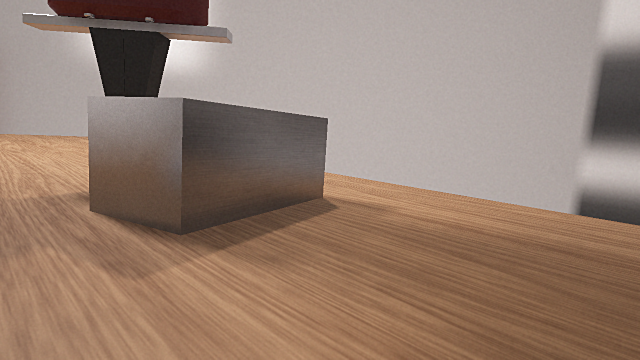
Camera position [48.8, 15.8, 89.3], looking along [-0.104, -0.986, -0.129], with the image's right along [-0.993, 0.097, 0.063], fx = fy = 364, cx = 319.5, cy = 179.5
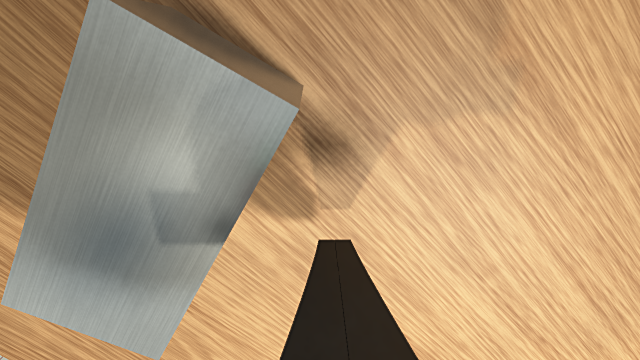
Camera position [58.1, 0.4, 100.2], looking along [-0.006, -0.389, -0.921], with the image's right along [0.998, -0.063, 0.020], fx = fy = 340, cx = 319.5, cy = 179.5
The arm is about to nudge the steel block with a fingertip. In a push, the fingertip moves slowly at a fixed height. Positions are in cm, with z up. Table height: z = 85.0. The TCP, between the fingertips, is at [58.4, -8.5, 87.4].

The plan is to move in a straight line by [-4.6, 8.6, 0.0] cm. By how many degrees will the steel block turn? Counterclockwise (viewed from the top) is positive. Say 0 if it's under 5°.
37

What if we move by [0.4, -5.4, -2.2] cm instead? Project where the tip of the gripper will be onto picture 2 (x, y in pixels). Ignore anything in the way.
[343, 307]
